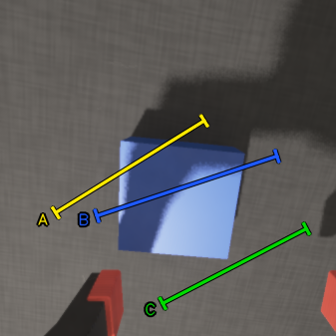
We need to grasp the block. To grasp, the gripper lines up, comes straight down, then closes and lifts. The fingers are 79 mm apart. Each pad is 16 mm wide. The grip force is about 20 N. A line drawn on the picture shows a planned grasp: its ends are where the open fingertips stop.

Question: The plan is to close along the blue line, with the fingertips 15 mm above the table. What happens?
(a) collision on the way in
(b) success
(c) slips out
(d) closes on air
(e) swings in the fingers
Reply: b
